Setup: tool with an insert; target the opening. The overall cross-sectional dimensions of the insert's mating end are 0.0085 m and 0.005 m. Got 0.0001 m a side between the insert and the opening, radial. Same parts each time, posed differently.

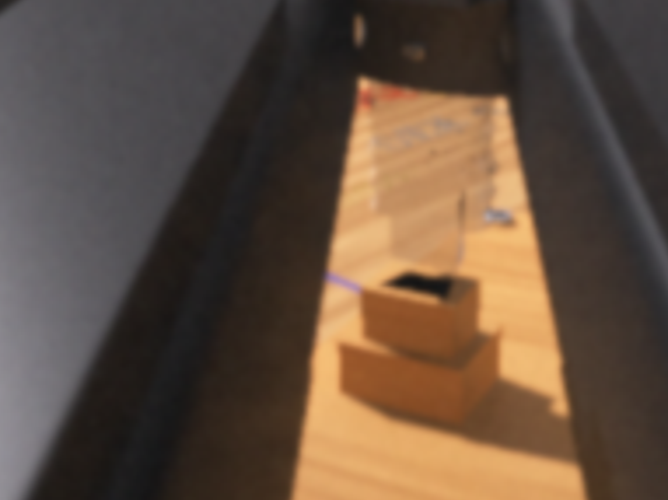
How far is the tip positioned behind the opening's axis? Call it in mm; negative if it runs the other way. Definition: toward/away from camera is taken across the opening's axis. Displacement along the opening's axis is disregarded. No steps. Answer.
2.1

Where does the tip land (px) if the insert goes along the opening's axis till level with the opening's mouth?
(433, 276)

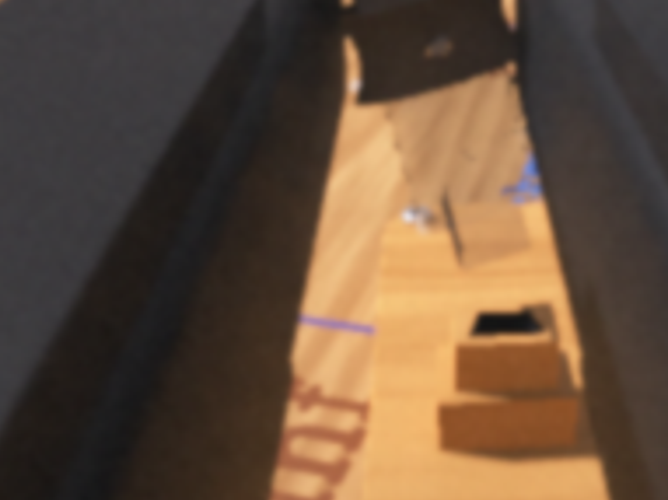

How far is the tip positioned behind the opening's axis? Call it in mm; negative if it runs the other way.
5.4

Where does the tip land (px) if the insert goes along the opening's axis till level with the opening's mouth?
(491, 298)

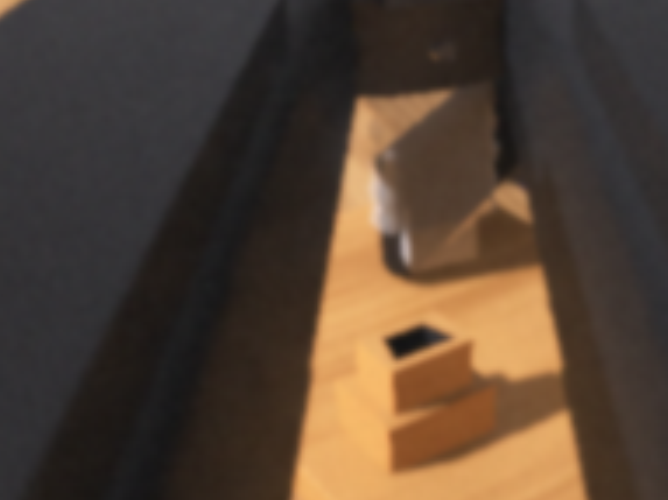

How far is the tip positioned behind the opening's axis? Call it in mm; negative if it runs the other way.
1.1

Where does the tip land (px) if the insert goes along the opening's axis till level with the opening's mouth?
(436, 334)

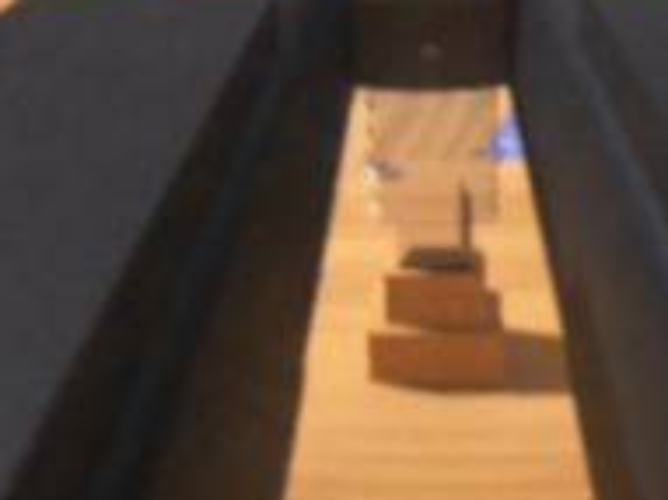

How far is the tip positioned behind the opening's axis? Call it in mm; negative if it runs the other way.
0.0

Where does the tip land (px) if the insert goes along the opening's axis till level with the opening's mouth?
(435, 257)

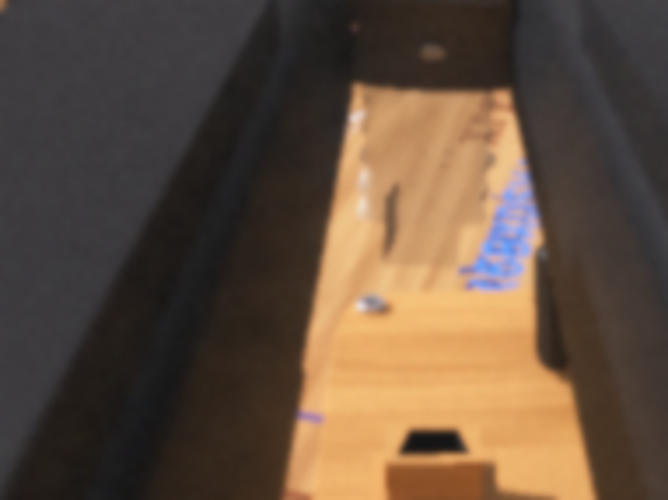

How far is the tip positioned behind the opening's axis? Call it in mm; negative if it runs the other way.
7.1

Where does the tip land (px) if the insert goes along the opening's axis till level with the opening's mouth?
(424, 406)

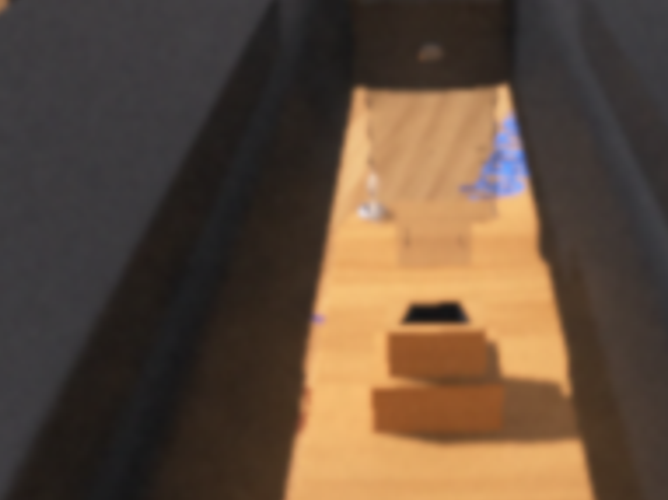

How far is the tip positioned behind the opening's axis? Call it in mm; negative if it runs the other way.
0.0

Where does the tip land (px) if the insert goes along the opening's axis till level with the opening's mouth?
(435, 313)
